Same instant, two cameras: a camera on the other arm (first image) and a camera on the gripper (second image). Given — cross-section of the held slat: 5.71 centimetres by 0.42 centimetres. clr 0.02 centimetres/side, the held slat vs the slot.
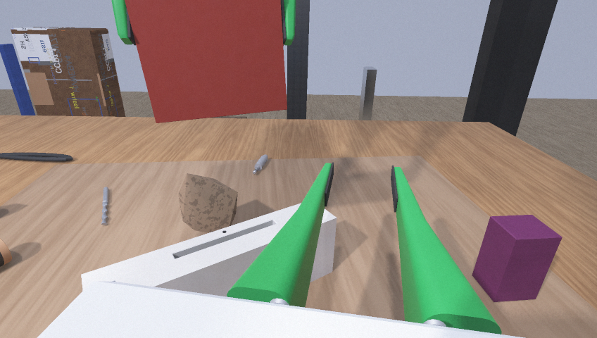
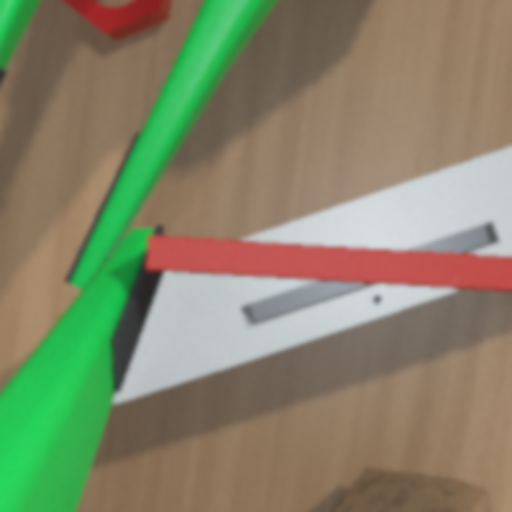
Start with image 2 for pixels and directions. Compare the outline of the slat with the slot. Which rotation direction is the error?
Clockwise

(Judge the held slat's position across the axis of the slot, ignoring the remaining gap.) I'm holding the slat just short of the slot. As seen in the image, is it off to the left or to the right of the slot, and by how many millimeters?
To the left, 2.3 mm

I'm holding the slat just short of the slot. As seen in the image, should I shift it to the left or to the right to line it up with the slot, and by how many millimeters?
To the right, 2.3 mm

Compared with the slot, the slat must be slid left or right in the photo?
Right

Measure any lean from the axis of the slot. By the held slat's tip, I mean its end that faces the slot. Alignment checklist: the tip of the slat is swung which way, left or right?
left

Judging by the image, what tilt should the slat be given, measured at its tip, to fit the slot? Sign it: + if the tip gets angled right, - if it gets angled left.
4°

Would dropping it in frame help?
Yes

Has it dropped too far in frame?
No
